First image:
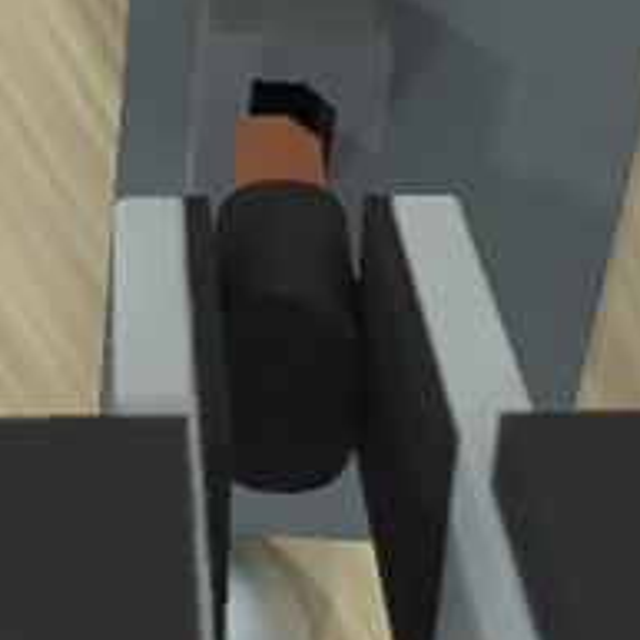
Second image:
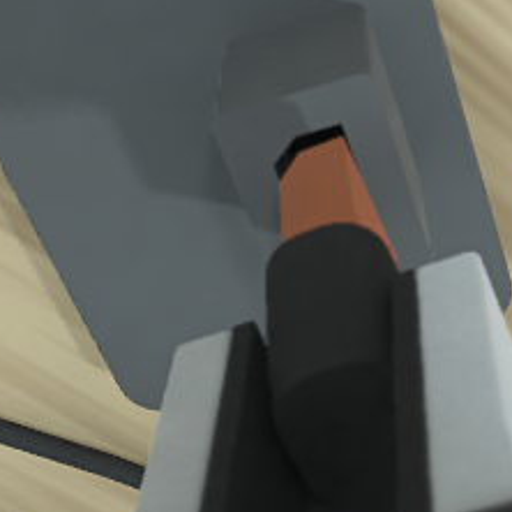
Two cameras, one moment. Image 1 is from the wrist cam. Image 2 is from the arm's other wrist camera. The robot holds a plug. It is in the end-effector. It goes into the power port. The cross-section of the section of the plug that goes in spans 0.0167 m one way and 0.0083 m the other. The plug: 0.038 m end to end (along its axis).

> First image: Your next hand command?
Swing the plug's back end 2.8° farther from the camera, pivoting on its leading end. Twist it 4.2° clockwise, as seen from its back end. Shift the plug 1 mm right and 1 mm closer to the camera. Then push it straight in.
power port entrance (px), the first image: (286, 157)
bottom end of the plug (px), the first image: (276, 190)
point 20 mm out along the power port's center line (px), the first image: (299, 256)
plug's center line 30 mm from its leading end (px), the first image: (282, 346)
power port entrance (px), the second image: (327, 198)
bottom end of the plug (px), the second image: (334, 210)
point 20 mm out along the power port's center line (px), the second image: (329, 298)
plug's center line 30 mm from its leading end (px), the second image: (359, 390)
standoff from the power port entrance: 5 mm
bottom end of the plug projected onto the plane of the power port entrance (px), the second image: (333, 187)
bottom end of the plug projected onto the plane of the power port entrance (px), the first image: (273, 166)
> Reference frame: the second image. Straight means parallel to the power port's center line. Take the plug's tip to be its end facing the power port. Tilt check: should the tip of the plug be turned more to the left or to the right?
right
